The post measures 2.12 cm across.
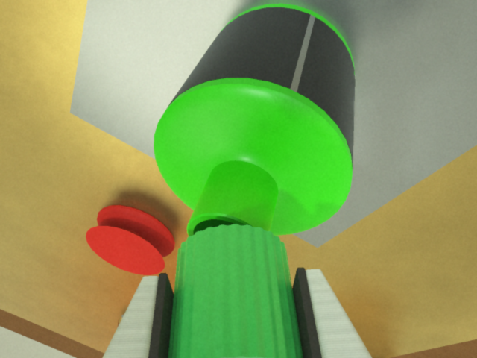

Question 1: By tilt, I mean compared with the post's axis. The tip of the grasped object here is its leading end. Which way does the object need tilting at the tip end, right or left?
Right
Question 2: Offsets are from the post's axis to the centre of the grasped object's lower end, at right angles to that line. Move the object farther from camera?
Yes
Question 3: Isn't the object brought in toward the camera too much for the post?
Yes
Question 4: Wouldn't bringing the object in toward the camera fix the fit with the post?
No
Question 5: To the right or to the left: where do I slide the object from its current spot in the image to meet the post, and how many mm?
To the left, 2.8 mm
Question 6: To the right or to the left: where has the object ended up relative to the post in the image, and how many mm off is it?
To the right, 2.8 mm
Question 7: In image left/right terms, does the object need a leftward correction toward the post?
Yes
